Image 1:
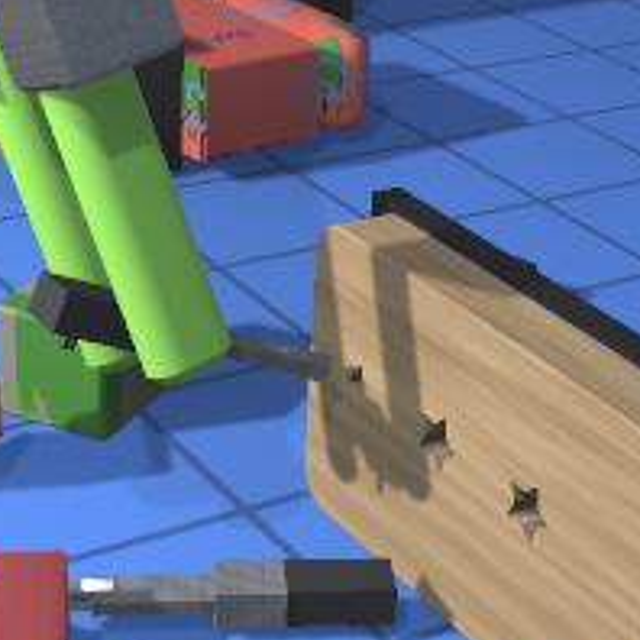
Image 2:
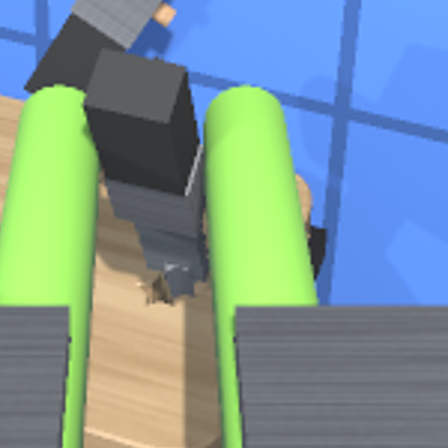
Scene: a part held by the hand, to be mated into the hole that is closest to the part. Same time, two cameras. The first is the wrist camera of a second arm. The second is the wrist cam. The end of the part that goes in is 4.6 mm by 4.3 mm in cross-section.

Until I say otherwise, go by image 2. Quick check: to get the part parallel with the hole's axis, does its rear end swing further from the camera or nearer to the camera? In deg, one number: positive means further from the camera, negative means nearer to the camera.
23
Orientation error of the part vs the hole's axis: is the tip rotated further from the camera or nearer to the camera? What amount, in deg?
23 deg further
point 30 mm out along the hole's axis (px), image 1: (187, 422)
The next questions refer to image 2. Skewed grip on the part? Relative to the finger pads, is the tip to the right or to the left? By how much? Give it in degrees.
6 deg right
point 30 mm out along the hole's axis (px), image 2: (165, 101)
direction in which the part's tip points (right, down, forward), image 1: [0.75, 0.16, 0.64]
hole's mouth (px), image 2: (160, 290)
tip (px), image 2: (183, 284)
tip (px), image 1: (324, 367)
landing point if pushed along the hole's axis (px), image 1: (345, 362)
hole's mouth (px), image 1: (356, 380)
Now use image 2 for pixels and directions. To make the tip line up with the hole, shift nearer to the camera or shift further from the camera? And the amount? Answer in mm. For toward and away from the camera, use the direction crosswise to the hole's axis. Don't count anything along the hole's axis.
2.5 mm further
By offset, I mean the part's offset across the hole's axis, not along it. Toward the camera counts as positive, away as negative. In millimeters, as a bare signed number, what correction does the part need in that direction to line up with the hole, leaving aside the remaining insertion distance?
-2.5
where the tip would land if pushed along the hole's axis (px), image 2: (182, 306)
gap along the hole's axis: 3.8 mm
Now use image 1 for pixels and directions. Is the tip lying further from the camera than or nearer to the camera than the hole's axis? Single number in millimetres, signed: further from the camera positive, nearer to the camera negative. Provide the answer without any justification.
2.1
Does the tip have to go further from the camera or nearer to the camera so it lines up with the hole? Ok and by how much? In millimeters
2.1 mm nearer
